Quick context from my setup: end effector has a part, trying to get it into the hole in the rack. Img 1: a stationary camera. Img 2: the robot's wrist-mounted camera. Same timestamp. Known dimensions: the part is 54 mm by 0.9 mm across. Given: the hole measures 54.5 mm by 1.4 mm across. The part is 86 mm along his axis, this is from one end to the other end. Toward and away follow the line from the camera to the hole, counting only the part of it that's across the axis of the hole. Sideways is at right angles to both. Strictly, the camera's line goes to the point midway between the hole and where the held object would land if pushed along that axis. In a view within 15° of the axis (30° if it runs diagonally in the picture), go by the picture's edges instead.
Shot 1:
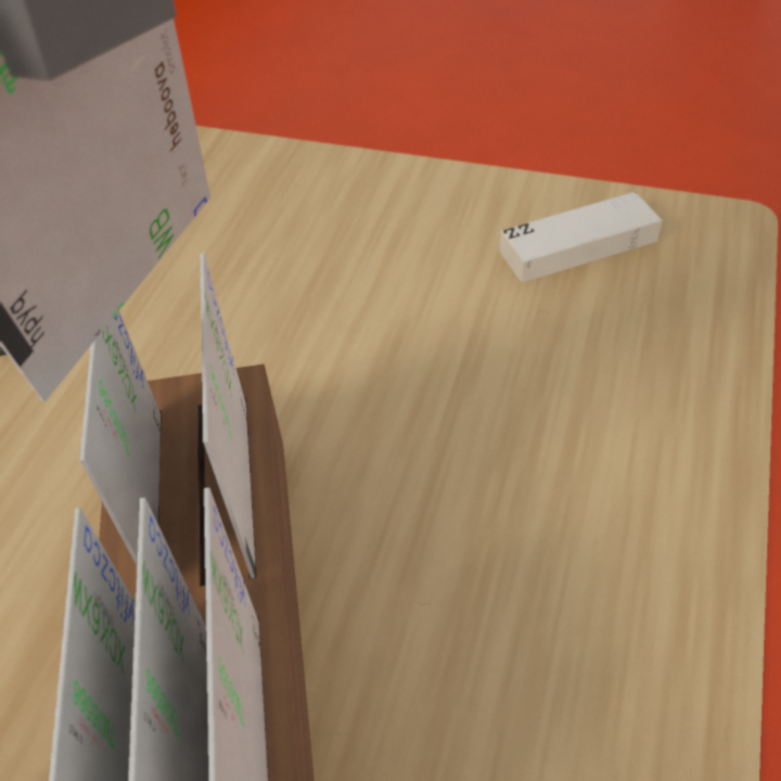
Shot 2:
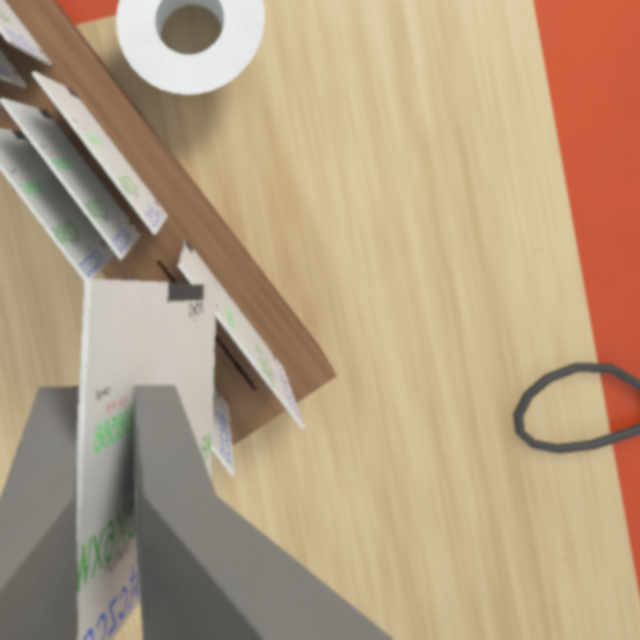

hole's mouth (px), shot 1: (201, 487)
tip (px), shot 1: (131, 293)
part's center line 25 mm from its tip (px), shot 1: (100, 215)
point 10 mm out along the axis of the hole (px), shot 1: (192, 464)
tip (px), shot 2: (211, 393)
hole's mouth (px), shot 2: (206, 325)
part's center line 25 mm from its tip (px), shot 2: (187, 409)
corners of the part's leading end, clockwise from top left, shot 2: (212, 290), (216, 290), (210, 500), (206, 499)
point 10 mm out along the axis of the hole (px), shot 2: (206, 332)
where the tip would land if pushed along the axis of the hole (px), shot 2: (210, 330)
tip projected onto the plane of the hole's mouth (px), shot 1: (201, 480)

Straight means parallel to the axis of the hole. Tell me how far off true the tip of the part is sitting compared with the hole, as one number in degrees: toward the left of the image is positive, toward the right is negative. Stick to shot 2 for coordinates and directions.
-12°

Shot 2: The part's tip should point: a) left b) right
a

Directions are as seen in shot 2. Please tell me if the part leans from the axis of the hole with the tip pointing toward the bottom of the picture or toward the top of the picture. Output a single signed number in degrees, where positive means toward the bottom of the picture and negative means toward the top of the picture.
10

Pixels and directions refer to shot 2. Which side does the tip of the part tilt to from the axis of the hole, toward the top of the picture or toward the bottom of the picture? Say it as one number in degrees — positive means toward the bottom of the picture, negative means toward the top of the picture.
10

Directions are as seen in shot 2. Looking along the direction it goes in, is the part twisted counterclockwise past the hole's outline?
No.

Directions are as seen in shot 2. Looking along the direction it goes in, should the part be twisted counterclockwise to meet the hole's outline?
Yes.

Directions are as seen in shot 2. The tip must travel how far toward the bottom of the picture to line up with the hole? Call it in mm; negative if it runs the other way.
-2

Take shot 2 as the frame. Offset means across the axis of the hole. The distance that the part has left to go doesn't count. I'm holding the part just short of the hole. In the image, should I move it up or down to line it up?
up

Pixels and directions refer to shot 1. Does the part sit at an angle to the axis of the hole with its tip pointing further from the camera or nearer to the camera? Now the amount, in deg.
16 degrees further

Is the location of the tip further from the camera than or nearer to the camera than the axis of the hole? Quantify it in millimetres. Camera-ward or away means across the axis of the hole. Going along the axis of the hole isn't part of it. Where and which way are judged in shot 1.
2 mm further

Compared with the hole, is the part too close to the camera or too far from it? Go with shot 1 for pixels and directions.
Too far
